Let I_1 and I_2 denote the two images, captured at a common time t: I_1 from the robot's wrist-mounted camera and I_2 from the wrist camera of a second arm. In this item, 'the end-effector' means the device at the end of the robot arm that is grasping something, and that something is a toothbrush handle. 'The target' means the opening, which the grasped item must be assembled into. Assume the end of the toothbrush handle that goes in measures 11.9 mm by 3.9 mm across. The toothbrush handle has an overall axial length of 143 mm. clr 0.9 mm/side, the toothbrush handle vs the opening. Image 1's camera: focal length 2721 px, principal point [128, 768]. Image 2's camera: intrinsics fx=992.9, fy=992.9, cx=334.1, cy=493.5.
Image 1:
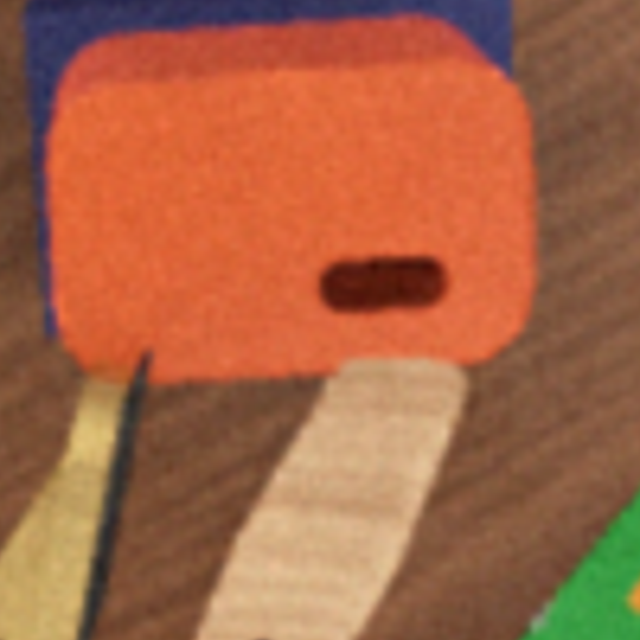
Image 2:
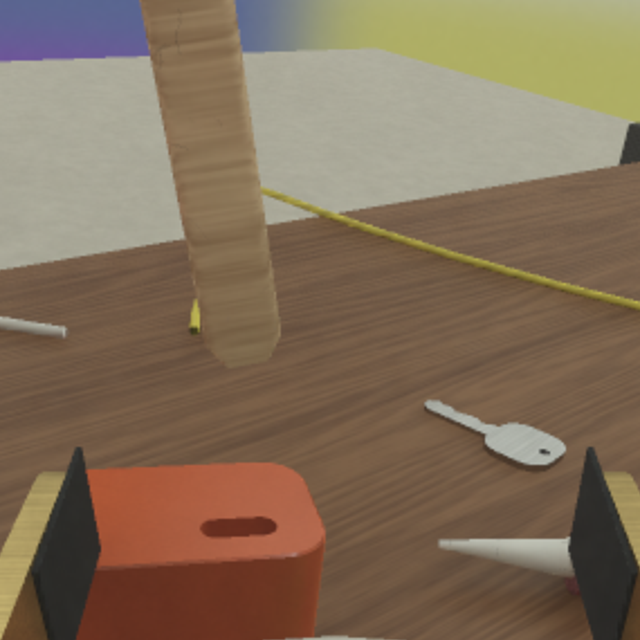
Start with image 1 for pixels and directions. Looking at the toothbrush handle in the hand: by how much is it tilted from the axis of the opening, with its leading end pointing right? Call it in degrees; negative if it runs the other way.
+12
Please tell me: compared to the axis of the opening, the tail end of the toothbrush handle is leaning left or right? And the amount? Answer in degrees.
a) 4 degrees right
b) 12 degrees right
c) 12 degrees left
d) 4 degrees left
c
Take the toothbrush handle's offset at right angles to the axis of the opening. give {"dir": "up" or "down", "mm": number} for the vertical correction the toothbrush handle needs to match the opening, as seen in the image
{"dir": "up", "mm": 1}
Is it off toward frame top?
No
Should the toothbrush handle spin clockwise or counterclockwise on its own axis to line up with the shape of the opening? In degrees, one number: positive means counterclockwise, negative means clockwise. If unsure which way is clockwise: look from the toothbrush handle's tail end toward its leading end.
+4
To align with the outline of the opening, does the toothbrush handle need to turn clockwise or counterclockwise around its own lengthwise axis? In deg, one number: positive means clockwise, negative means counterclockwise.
-4
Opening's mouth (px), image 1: [383, 284]
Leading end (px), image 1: [406, 371]
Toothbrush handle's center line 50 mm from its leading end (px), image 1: [330, 525]
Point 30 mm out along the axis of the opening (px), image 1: [410, 348]
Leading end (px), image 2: [247, 361]
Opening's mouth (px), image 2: [238, 527]
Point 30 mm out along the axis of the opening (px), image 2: [248, 374]
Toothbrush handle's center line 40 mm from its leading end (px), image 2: [203, 97]
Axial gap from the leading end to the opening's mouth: 33 mm
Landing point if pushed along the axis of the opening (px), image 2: [236, 532]
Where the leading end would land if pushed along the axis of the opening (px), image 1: [377, 298]
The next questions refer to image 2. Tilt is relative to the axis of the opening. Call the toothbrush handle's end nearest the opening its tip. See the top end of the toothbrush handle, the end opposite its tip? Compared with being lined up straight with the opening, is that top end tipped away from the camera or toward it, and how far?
Toward the camera, 2 degrees.
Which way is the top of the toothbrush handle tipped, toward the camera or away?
toward
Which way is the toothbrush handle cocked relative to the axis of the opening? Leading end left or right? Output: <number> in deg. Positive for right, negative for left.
+12
